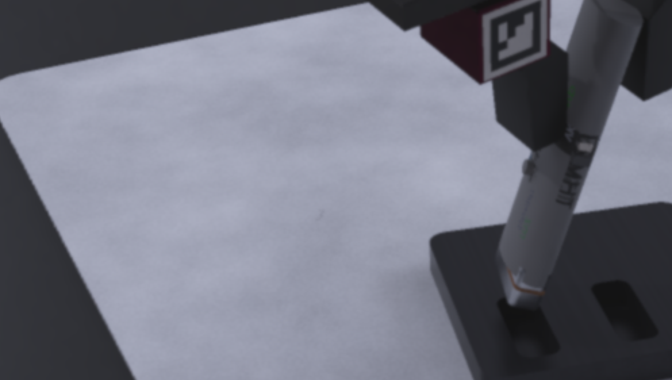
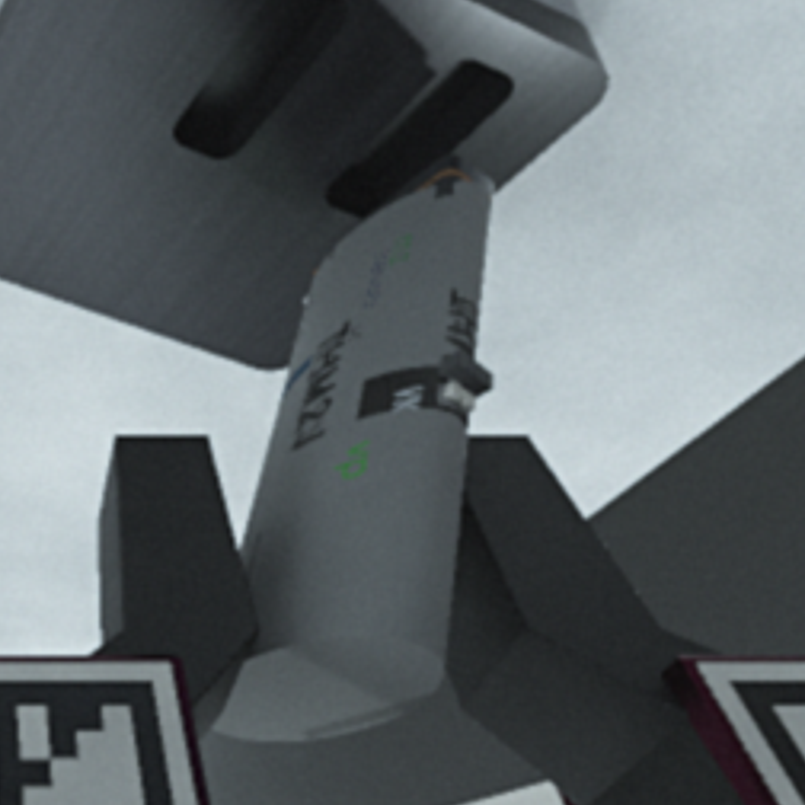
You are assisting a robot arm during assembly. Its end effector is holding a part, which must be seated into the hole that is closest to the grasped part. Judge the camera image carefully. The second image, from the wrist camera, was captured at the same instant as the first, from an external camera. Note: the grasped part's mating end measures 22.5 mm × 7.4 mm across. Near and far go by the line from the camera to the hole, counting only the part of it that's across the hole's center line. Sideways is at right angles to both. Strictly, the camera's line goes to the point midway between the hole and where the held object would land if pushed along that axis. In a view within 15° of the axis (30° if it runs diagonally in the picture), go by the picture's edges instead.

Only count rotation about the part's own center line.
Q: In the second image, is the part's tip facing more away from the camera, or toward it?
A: Away

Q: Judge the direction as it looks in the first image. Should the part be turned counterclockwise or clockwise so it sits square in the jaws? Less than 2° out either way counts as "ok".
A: Counterclockwise

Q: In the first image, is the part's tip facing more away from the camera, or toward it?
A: Away
